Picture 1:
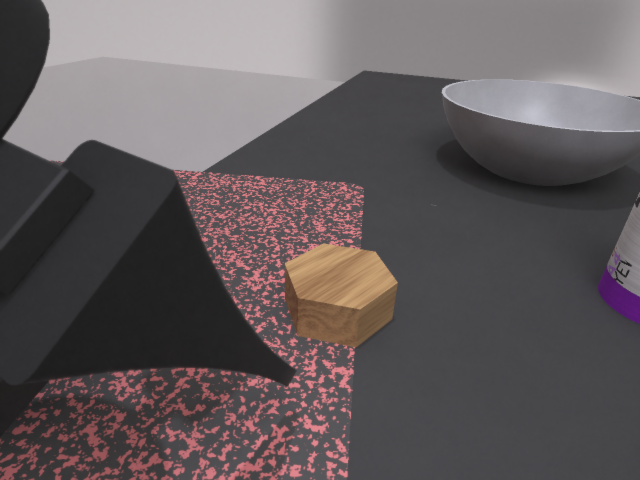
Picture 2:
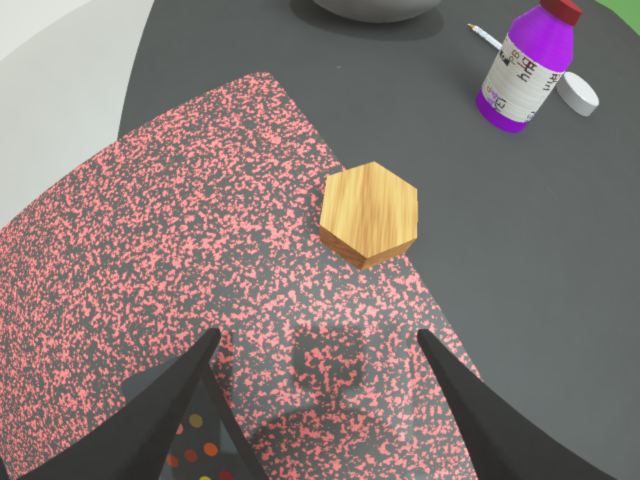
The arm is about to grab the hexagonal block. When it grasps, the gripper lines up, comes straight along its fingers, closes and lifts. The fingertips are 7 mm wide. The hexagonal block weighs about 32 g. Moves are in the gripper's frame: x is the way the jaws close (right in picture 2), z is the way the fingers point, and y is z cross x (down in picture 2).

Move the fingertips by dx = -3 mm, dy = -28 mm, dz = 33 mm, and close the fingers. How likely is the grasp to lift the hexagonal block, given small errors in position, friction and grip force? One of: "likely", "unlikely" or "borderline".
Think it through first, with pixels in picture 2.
Open fingertips: (228, 257) and (399, 258)
Their height above the table: 11 mm
Way in: clear.
The fingers overlap it by 11 mm from their tips.
They only catch its edge, so the first finger pushes it aside.
Answer: unlikely
